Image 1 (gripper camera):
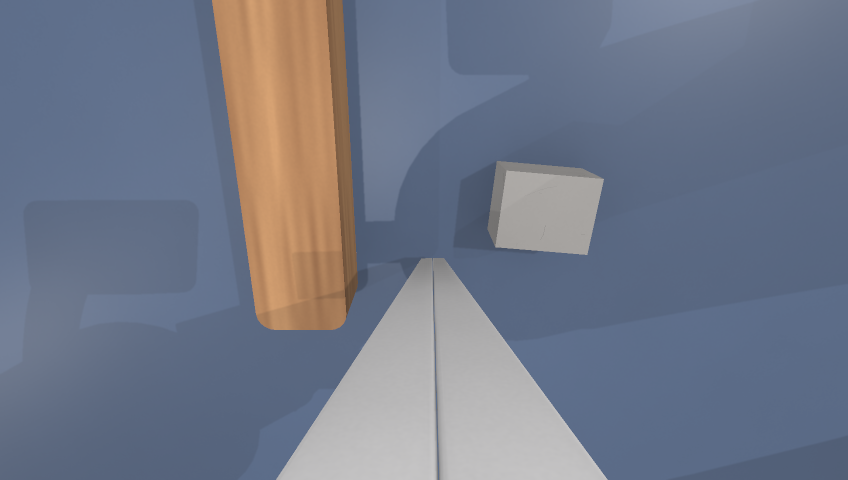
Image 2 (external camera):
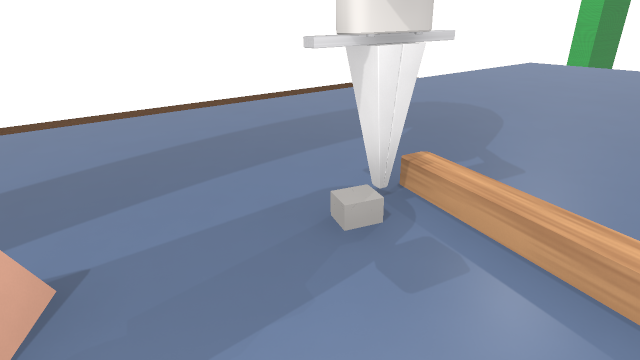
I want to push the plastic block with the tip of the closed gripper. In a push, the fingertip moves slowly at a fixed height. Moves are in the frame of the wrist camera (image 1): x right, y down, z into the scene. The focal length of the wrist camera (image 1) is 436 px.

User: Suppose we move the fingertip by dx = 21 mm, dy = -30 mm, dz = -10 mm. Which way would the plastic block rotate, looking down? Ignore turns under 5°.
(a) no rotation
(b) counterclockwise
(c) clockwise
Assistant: c
